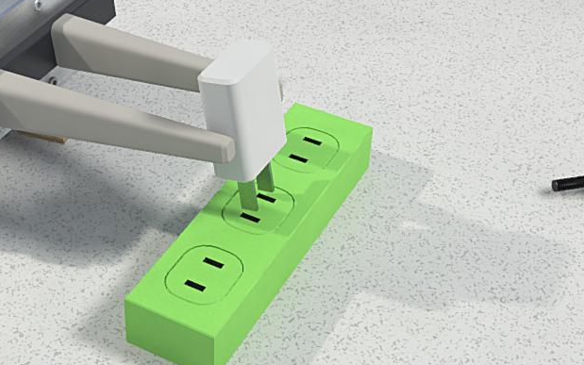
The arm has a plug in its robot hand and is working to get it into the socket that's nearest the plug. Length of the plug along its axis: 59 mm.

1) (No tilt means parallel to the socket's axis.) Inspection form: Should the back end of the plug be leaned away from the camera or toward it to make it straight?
The back end should be leaned 6° toward the camera.
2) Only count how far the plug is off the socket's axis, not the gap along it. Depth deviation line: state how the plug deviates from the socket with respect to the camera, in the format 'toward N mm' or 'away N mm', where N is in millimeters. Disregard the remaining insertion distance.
away 1.0 mm
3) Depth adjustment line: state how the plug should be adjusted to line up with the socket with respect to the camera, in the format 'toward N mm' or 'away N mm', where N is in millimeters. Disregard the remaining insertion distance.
toward 1.0 mm
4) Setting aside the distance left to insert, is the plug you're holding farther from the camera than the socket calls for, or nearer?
Farther
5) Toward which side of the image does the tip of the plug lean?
Right
